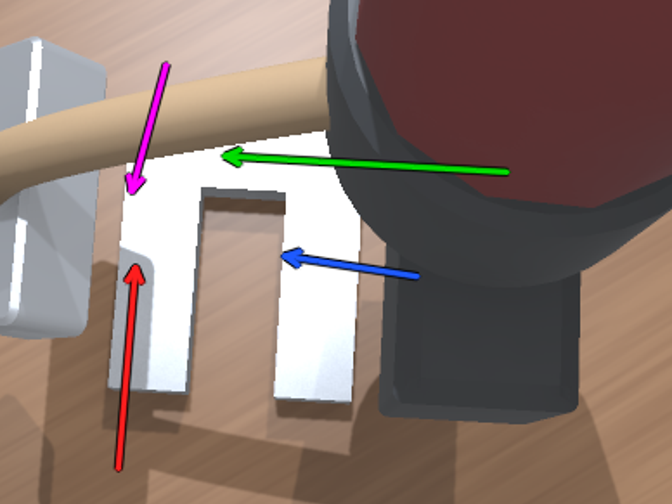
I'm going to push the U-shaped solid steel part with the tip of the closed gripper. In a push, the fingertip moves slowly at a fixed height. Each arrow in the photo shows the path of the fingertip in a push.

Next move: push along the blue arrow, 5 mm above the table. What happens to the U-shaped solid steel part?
It slides along with almost no turn.
